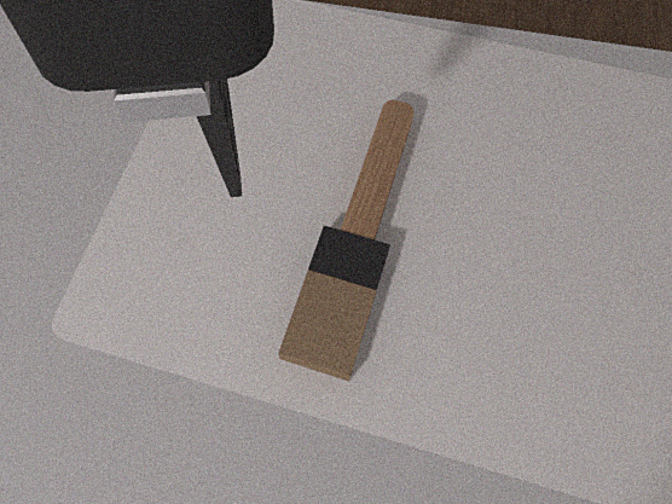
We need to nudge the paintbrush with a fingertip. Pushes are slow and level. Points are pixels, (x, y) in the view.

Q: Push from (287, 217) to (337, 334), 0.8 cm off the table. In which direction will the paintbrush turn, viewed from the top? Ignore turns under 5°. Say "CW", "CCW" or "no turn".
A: CCW
